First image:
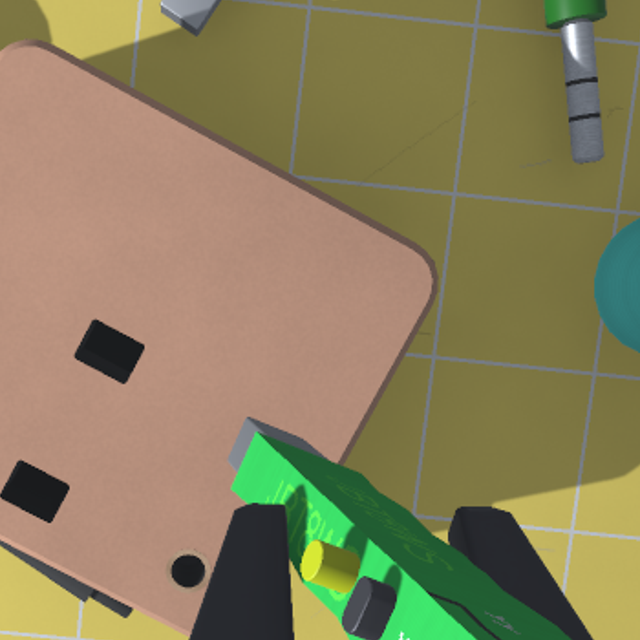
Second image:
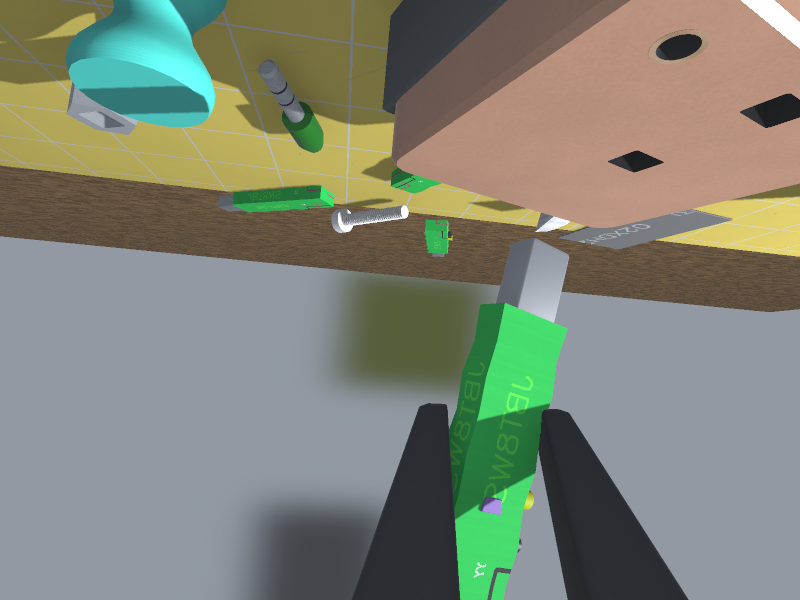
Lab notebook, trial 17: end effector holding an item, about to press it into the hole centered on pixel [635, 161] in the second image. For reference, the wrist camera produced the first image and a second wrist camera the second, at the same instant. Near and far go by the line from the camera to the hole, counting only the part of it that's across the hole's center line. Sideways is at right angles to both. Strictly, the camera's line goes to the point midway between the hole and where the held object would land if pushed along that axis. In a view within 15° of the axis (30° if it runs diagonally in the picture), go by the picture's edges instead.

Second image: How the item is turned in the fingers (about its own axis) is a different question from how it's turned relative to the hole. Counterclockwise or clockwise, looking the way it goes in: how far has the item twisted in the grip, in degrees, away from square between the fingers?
clockwise, 24 degrees

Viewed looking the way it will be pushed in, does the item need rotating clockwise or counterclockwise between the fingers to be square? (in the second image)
counterclockwise

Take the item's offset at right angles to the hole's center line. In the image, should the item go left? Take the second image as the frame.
No

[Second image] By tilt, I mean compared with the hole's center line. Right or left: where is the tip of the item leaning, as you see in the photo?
right

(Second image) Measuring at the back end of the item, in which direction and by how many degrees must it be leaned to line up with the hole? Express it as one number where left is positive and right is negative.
-10°

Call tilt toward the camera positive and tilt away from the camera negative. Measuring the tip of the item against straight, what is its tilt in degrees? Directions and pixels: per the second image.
-7°

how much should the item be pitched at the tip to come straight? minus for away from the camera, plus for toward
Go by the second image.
+7°

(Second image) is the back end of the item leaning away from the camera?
no

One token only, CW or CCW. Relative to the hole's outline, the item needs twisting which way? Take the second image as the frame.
CW

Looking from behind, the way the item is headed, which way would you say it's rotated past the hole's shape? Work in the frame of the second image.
Counterclockwise.

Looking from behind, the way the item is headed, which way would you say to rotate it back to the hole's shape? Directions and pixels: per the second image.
Clockwise.

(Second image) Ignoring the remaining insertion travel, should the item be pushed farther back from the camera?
Yes.

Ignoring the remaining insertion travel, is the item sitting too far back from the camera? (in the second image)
No.
